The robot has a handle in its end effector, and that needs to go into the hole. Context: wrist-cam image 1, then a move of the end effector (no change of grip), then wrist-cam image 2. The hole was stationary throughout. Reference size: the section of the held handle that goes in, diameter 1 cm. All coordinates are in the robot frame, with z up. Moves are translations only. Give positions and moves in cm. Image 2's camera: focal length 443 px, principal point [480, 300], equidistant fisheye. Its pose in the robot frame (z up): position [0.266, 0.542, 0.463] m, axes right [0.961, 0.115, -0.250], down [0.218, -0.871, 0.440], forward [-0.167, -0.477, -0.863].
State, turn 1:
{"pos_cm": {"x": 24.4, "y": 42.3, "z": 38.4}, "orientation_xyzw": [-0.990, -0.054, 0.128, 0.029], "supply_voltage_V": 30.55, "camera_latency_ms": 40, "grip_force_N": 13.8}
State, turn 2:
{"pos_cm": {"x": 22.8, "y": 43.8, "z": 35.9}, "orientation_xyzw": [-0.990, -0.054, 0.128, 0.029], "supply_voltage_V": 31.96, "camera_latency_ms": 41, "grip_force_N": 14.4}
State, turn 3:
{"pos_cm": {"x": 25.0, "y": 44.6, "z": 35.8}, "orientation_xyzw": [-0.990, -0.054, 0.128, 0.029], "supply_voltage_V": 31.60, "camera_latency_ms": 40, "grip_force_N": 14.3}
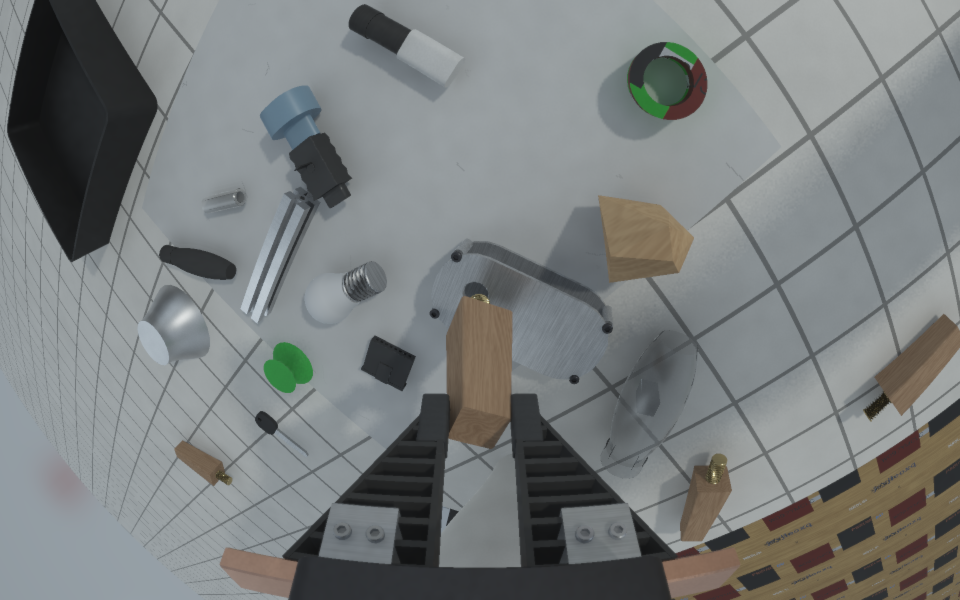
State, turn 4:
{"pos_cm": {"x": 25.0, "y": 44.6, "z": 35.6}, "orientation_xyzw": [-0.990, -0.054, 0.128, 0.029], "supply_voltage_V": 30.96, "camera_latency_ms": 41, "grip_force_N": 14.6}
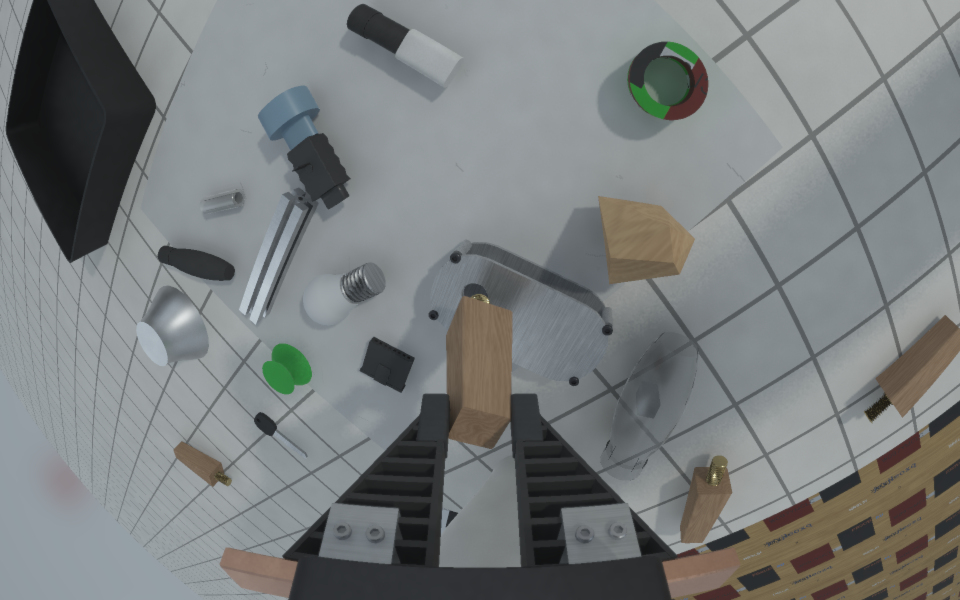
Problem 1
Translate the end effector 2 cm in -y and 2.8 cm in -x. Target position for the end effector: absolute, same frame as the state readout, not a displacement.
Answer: {"x": 22.2, "y": 42.6, "z": 35.6}

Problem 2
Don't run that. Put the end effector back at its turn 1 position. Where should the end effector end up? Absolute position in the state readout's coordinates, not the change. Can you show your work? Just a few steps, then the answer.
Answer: Now at {"x": 25.0, "y": 44.6, "z": 35.6}
Move by {"x": -0.6, "y": -2.3, "z": 2.8}
x: 25.0 - 0.6 = 24.4
y: 44.6 - 2.3 = 42.3
z: 35.6 + 2.8 = 38.4
Answer: {"x": 24.4, "y": 42.3, "z": 38.4}
